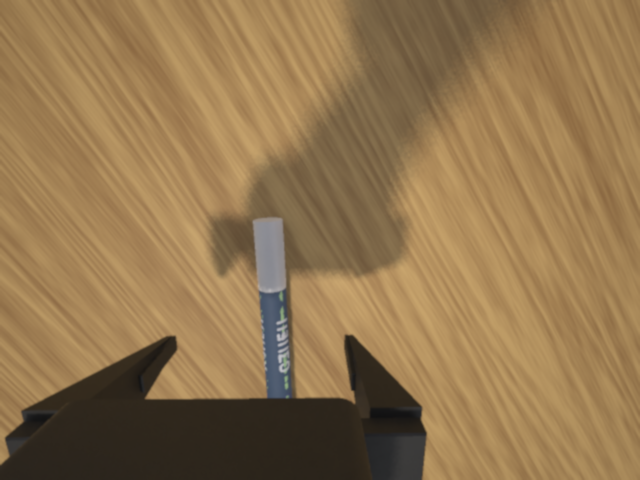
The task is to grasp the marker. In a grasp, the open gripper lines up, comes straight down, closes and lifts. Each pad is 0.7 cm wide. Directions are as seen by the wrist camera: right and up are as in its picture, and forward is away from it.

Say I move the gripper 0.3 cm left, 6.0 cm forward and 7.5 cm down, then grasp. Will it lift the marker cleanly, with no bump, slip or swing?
Yes.

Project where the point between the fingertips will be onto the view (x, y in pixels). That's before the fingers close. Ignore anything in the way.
(273, 424)
